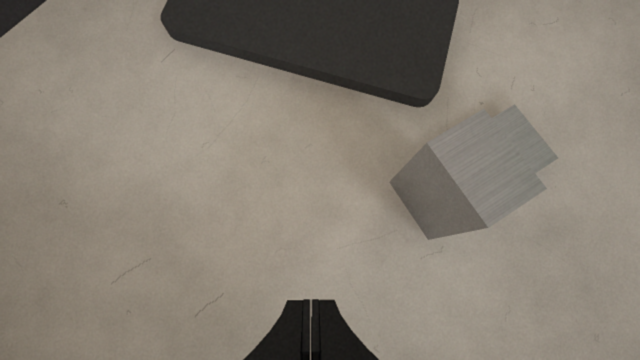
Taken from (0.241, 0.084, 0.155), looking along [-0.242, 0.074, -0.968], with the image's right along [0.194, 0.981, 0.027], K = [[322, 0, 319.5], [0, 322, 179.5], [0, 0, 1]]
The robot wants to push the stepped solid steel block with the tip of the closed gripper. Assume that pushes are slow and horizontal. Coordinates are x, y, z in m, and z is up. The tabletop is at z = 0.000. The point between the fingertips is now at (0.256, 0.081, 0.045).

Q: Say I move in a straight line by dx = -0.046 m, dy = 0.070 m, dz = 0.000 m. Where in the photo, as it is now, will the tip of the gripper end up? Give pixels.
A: (473, 141)

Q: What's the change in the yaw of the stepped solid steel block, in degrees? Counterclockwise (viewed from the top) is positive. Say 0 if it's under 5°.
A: -15

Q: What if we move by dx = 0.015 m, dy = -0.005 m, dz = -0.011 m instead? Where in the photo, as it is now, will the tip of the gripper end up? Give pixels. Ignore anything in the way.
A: (304, 356)

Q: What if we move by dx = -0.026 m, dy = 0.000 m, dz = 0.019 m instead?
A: (293, 225)

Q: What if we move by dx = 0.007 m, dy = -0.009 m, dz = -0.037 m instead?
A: (293, 321)

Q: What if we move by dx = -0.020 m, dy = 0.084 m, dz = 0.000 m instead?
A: (532, 204)

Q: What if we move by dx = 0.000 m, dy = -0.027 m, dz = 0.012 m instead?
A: (214, 338)
